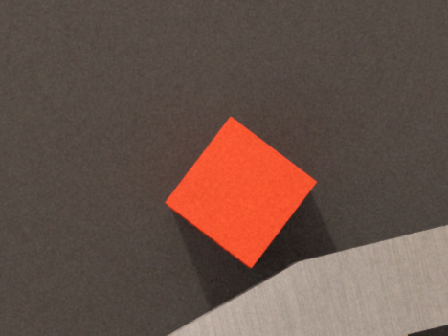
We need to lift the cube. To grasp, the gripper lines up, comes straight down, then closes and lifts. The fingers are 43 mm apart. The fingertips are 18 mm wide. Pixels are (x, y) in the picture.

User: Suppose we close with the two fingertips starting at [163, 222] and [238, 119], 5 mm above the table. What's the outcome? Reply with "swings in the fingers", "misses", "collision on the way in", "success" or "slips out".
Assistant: success
